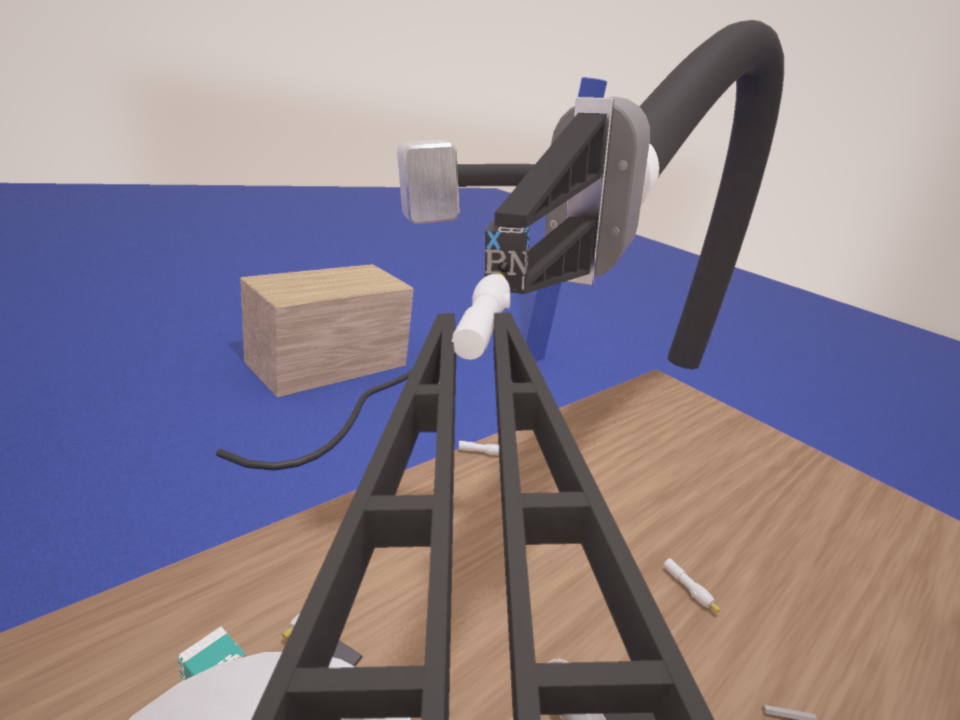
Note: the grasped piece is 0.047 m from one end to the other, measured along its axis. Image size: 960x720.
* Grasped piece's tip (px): (499, 279)
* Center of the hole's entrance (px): (503, 267)
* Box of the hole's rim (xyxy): [497, 261, 509, 273]
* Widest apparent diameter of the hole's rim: 12 px
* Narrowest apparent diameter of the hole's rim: 12 px
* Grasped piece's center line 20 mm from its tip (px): (487, 303)
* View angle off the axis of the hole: 18.4 deg
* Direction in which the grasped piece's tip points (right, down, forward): [0.18, -0.45, 0.87]
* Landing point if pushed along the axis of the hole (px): (508, 254)

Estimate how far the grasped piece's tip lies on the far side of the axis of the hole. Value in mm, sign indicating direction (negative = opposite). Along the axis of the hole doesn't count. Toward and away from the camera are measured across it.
-5.1

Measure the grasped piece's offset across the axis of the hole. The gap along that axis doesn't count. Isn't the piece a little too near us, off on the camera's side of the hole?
Yes

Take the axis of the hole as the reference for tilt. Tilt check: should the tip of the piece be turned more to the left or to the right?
left

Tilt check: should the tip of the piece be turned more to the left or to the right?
left

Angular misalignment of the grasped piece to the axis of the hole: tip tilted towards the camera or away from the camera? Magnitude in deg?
1.0 deg towards
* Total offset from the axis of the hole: 5.1 mm
